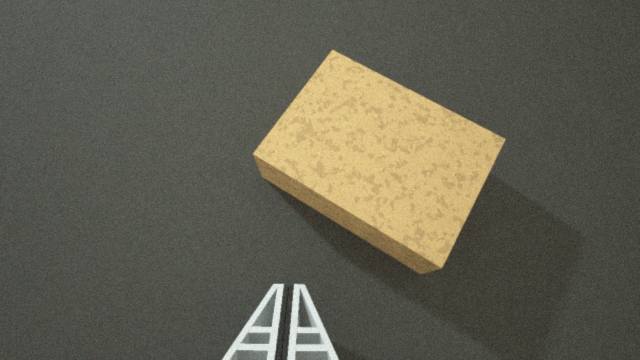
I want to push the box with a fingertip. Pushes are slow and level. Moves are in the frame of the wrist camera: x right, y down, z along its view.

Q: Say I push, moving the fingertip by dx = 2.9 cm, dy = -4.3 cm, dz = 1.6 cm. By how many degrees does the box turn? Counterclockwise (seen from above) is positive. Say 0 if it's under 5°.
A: 0
